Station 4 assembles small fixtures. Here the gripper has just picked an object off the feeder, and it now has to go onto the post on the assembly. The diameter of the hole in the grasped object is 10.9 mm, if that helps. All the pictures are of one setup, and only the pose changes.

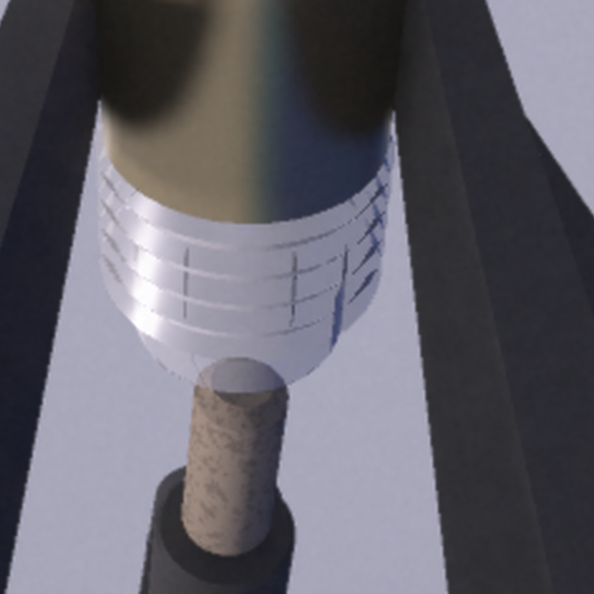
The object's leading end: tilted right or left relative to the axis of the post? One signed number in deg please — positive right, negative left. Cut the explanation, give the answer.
3

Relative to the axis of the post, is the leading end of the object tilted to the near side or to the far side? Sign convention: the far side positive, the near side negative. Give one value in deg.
2

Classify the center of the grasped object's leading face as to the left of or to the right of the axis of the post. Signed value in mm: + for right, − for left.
-1.3
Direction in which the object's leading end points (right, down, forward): [-0.02, 0.85, 0.53]
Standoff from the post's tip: 11.6 mm

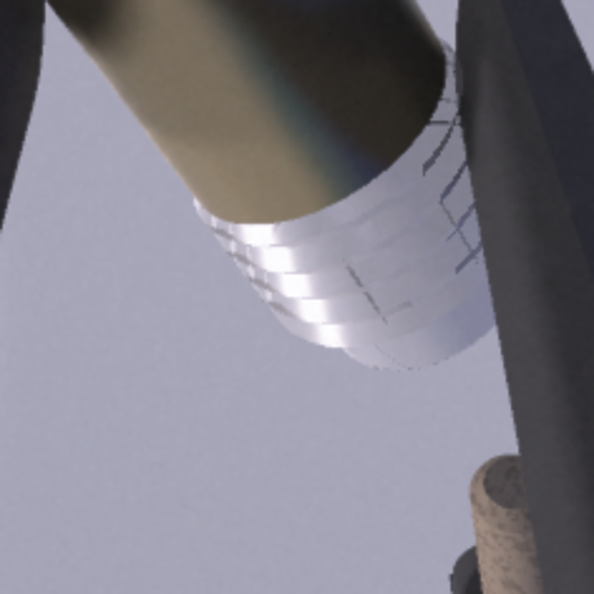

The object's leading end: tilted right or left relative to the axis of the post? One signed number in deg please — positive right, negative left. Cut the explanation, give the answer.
19

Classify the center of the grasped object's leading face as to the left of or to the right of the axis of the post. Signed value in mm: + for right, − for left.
-6.4
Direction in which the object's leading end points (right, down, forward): [0.50, 0.75, 0.44]
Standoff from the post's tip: 32.3 mm

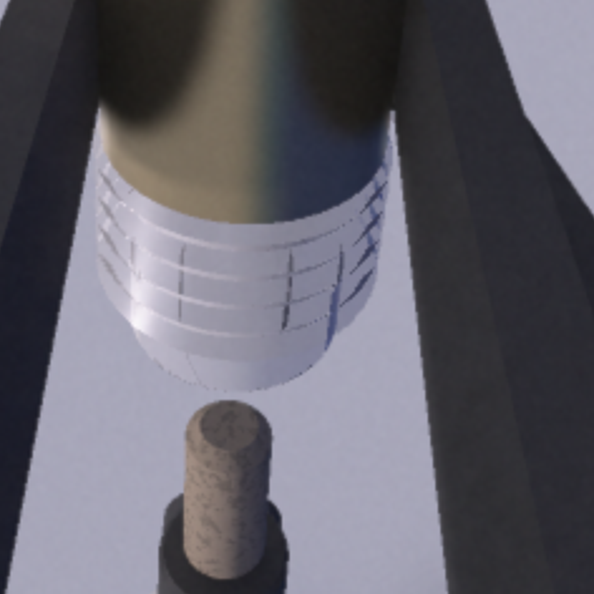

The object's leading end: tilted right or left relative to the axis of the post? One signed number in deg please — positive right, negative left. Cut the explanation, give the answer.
-1

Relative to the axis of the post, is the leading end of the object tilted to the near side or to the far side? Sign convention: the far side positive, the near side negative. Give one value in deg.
0

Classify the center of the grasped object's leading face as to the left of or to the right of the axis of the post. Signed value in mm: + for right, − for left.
0.0
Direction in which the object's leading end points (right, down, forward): [-0.04, 0.85, 0.53]
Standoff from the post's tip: 25.4 mm

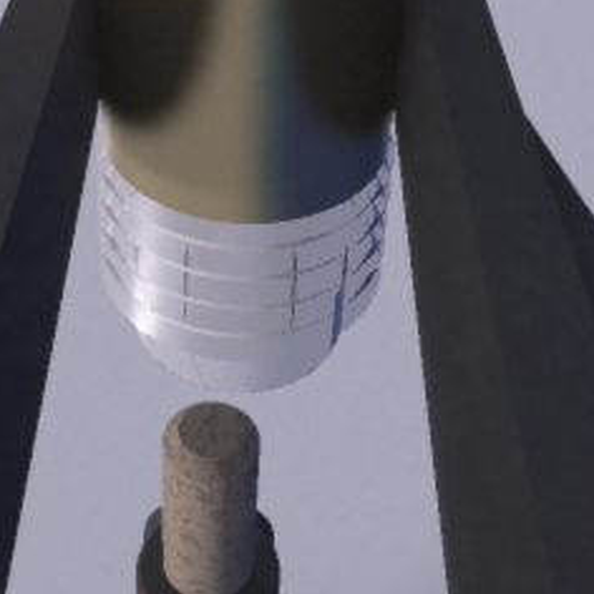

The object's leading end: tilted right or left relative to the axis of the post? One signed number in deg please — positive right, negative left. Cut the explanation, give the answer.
0

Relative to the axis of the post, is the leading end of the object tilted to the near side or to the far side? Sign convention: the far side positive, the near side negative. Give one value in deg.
0

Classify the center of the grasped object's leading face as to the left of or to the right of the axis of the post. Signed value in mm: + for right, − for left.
2.3
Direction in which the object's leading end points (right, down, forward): [-0.02, 0.85, 0.53]
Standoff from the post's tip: 13.1 mm

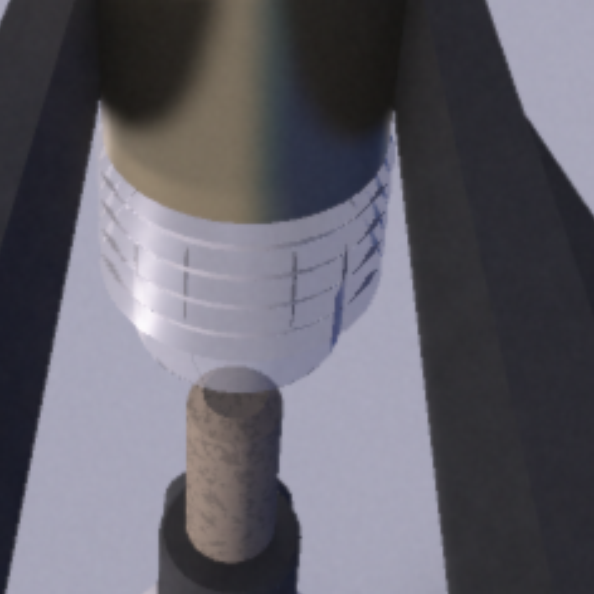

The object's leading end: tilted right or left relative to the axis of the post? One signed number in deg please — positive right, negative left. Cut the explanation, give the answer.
0

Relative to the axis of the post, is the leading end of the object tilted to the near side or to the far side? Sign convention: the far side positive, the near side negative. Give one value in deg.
0

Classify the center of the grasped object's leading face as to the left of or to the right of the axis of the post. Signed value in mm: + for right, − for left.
0.0
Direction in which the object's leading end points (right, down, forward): [-0.02, 0.85, 0.53]
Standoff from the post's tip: 11.7 mm

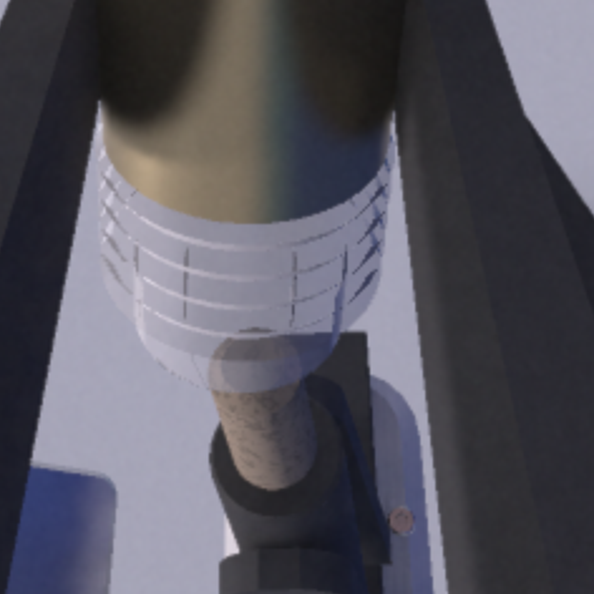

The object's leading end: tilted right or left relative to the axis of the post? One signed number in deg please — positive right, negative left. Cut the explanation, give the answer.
-12

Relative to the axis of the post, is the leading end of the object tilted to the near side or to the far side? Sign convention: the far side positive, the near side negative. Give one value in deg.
-13

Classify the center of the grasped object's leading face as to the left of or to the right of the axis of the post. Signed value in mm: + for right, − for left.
0.0
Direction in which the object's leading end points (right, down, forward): [-0.02, 0.85, 0.53]
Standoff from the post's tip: 11.4 mm

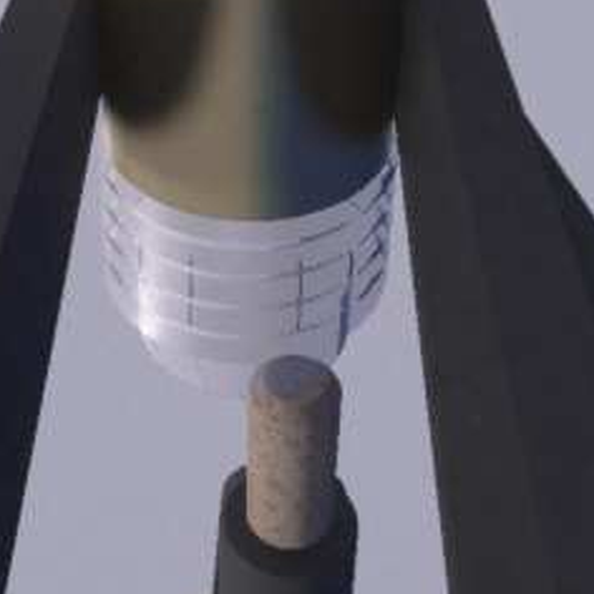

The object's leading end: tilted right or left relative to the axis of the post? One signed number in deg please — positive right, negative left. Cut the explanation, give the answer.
0

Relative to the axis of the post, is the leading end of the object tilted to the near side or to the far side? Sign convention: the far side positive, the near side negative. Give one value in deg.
0

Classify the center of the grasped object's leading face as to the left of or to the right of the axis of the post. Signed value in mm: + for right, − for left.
-5.5
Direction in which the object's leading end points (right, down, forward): [-0.01, 0.87, 0.50]
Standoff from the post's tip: 13.8 mm

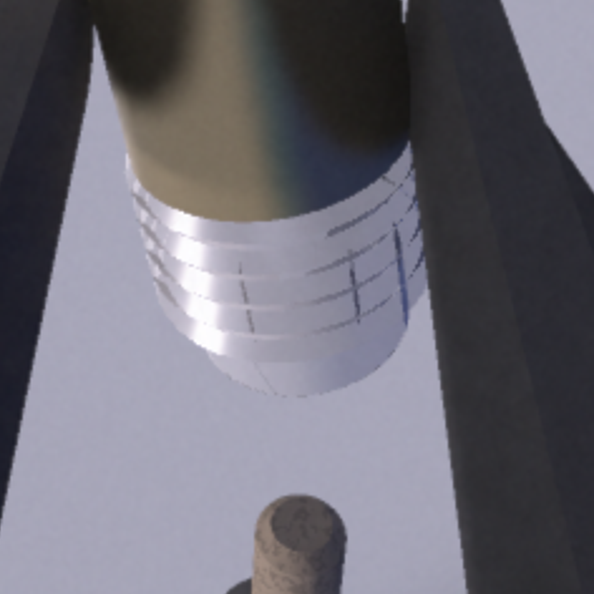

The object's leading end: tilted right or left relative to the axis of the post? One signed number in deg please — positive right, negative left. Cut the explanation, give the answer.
11

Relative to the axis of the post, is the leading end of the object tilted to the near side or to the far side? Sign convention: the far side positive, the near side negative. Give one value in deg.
0

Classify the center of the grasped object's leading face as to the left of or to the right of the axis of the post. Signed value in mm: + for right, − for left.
-1.4
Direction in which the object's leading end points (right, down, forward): [0.16, 0.86, 0.49]
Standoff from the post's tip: 29.7 mm
